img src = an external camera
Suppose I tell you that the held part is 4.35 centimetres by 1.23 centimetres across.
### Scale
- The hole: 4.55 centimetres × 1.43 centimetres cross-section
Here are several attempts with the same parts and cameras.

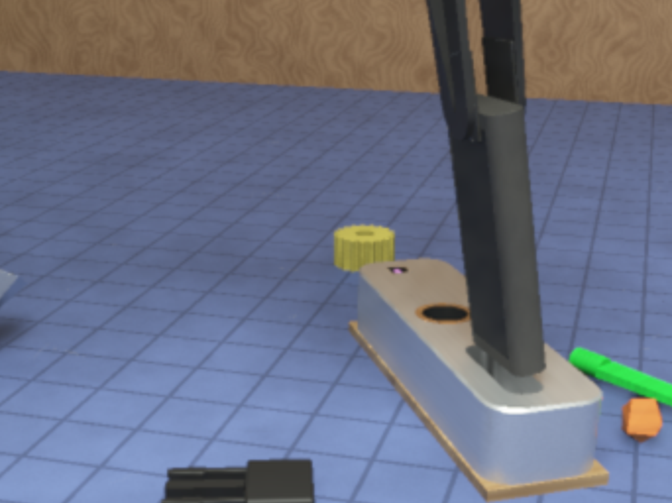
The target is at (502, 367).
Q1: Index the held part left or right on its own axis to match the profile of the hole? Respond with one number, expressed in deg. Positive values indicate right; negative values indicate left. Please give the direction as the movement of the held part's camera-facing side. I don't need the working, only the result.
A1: 0
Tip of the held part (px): (508, 354)

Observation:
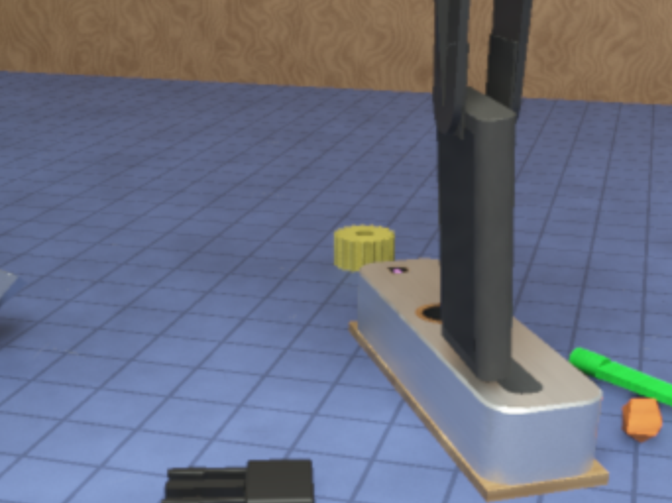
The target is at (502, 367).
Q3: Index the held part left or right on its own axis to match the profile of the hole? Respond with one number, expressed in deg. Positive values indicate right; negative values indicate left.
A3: +1
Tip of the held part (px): (475, 353)

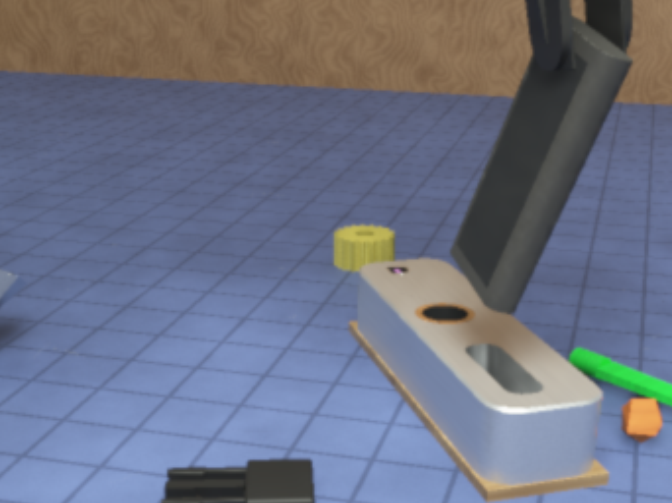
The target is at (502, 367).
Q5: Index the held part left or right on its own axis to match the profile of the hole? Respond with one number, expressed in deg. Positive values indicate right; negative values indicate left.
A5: 0
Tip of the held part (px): (481, 281)

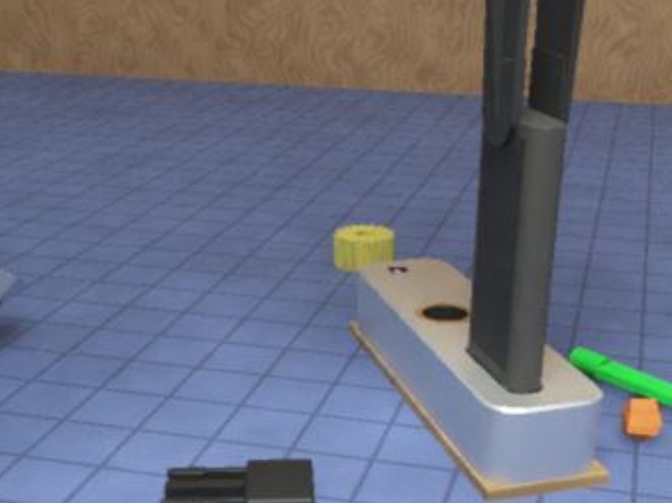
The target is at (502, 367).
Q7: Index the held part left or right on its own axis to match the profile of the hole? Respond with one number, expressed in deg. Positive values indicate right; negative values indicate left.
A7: 0
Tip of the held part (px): (502, 367)

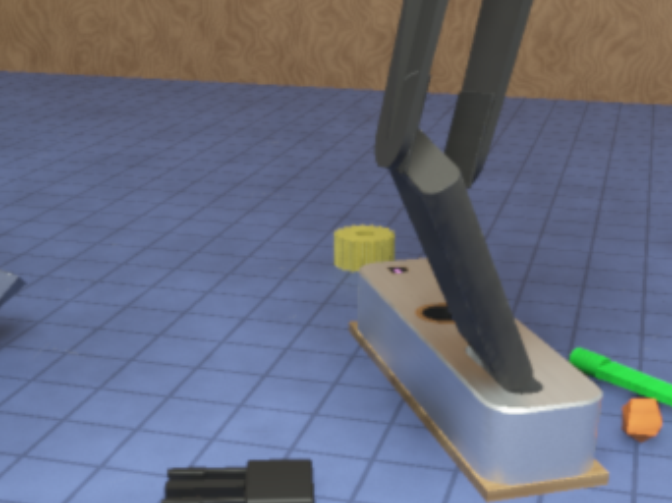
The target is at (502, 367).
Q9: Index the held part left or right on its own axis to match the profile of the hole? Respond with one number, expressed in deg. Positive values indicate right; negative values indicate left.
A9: -2
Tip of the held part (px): (494, 350)

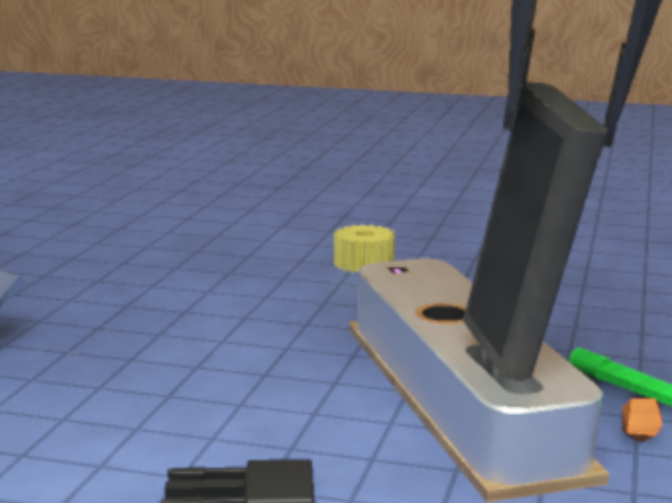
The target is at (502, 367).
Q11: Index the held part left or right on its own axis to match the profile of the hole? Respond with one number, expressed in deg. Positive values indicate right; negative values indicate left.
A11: -1
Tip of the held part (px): (496, 347)

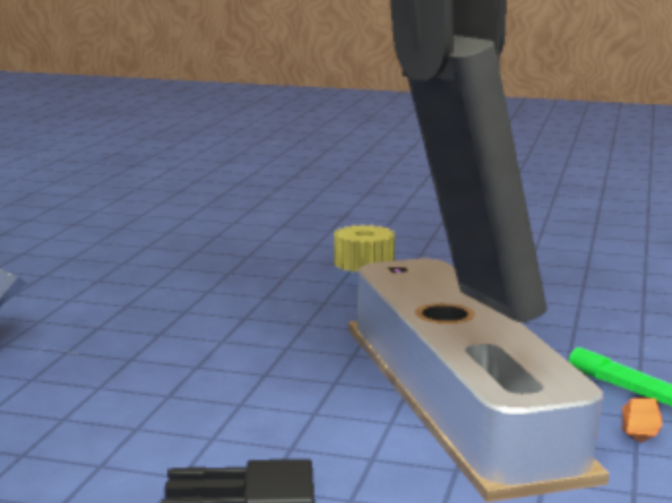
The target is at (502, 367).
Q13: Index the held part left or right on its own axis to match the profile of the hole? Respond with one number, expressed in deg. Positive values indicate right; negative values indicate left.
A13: -9
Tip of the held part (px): (501, 299)

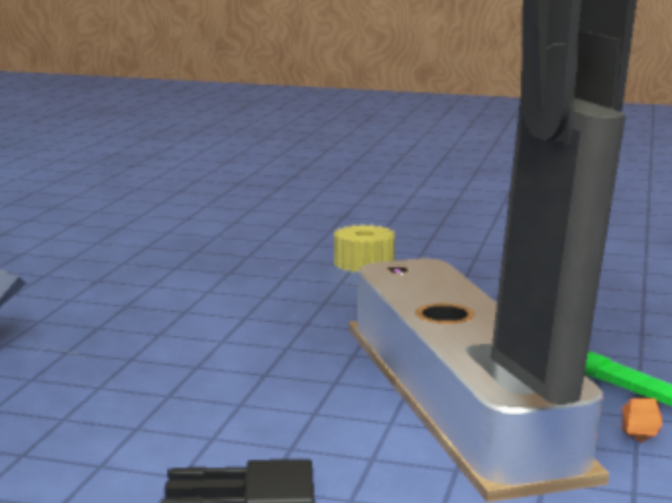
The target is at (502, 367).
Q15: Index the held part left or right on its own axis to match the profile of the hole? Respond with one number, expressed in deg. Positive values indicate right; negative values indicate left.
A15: -6
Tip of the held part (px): (533, 377)
